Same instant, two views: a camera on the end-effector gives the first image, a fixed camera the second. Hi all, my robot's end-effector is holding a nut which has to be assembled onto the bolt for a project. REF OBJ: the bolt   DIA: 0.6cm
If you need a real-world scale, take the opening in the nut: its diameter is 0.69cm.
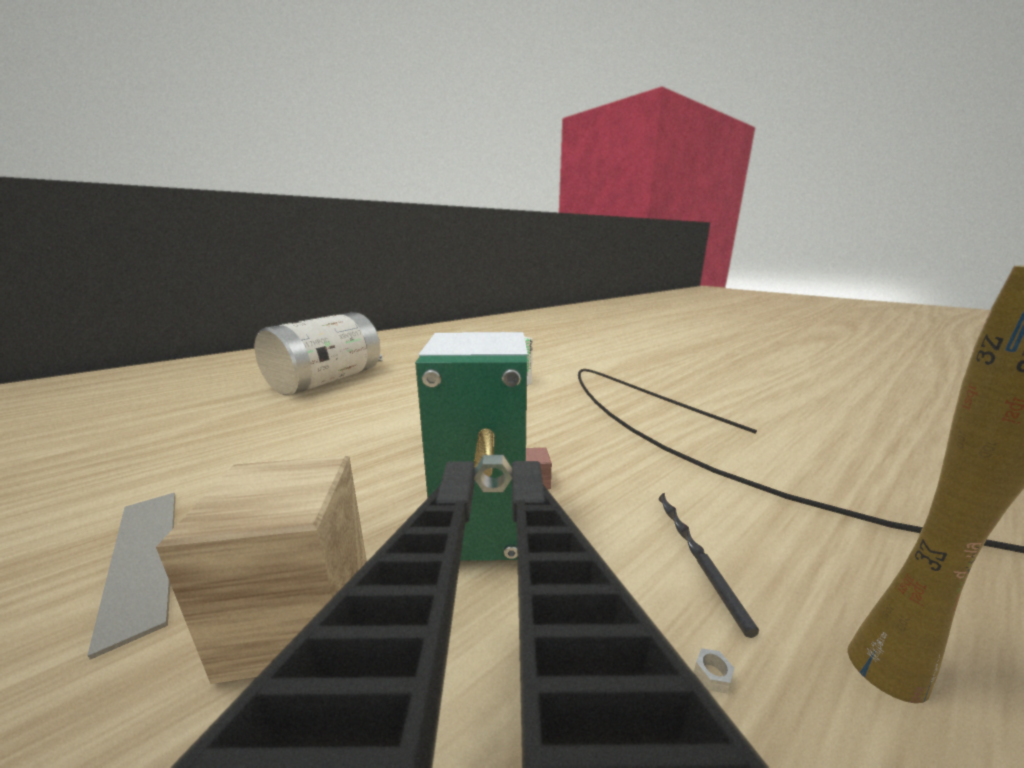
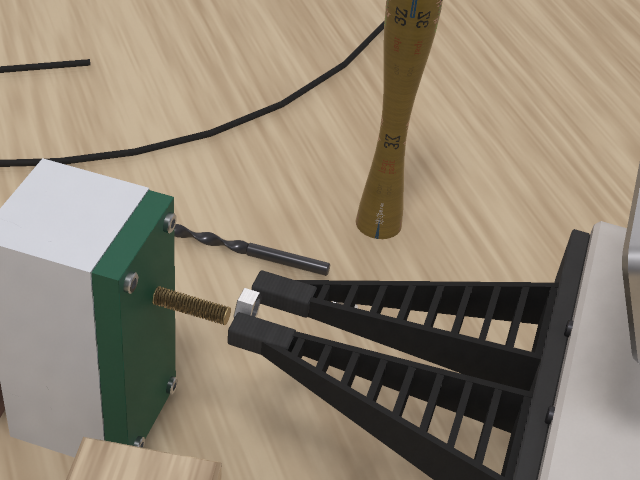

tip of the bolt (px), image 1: (482, 471)
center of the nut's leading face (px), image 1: (493, 468)
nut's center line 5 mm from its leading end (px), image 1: (493, 477)
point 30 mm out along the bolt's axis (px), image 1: (475, 542)
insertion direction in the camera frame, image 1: [-0.02, -0.34, 0.94]
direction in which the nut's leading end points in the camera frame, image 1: [-0.01, -0.36, 0.93]
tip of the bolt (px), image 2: (227, 316)
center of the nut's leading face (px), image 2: (239, 304)
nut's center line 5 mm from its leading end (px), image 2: (255, 309)
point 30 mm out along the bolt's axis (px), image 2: (322, 344)
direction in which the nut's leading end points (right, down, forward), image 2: [-0.95, -0.28, 0.17]
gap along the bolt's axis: 2.4 mm
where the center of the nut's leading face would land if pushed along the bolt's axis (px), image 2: (232, 302)
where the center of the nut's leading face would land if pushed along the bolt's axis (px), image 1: (493, 463)
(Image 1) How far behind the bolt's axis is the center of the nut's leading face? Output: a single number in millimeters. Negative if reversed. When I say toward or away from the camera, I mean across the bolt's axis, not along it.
-2.9
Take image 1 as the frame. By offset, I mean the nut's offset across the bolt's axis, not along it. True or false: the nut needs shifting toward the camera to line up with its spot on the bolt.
False
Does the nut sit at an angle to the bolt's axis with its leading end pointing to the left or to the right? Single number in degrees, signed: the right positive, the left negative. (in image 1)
0
